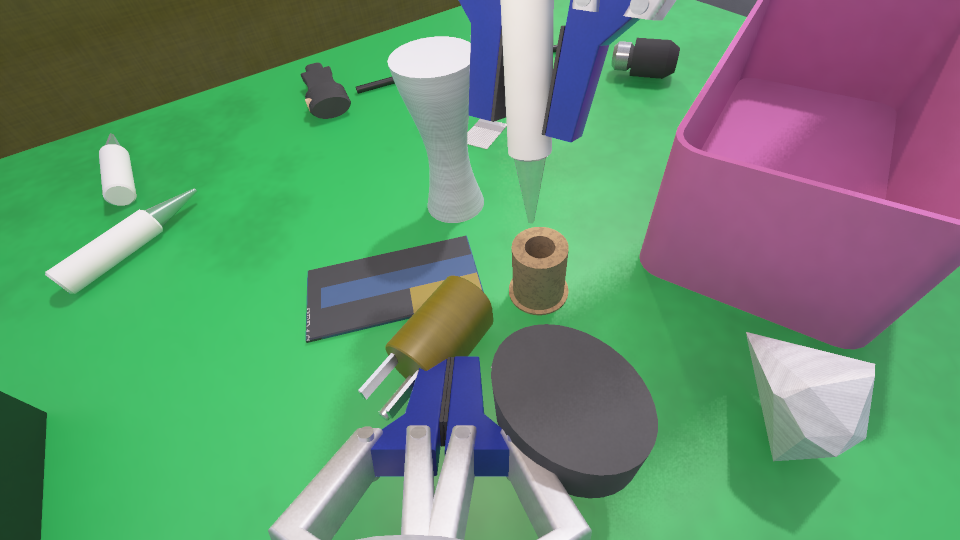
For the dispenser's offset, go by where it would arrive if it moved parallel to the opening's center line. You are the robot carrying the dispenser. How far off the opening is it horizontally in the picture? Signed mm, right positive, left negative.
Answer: -3.8 mm
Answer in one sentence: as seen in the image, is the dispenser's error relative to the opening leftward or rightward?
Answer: Its error is leftward.
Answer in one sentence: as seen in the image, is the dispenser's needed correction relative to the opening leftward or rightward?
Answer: Its needed correction is rightward.
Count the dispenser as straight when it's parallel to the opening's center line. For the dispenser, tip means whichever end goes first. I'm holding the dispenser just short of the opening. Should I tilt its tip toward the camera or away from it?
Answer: Away from the camera.
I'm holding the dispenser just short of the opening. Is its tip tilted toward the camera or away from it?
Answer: Toward the camera.
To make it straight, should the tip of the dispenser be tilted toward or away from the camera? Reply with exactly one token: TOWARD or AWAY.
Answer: AWAY
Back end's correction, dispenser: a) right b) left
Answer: a
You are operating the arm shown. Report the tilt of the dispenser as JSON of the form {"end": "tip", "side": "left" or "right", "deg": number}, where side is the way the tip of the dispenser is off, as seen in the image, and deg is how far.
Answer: {"end": "tip", "side": "right", "deg": 2}
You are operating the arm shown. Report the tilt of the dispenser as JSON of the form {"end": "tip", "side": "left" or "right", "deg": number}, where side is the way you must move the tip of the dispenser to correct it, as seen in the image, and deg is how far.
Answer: {"end": "tip", "side": "left", "deg": 2}
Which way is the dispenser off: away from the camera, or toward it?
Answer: away
